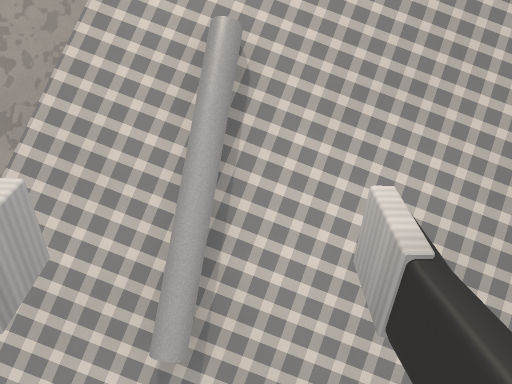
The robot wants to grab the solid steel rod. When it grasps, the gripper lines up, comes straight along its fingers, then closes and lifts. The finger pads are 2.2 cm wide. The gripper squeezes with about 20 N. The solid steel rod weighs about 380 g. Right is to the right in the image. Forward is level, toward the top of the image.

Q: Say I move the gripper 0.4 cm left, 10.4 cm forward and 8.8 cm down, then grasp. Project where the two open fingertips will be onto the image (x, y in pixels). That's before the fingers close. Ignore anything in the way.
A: (135, 24) and (294, 29)

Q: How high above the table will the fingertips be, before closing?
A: 3.0 cm

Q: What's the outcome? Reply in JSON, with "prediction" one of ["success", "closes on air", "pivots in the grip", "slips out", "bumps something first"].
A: {"prediction": "closes on air"}

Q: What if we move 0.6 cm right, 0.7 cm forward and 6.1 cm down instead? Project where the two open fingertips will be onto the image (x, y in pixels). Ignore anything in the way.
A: (132, 213) and (329, 216)

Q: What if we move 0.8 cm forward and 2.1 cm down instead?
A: (76, 198) and (339, 203)

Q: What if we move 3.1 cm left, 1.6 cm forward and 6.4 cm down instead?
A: (44, 189) and (238, 193)

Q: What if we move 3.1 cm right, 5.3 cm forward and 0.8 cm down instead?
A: (177, 35) and (451, 44)

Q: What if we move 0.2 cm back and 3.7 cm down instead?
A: (95, 232) and (328, 236)

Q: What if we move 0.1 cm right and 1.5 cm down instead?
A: (70, 223) and (348, 228)
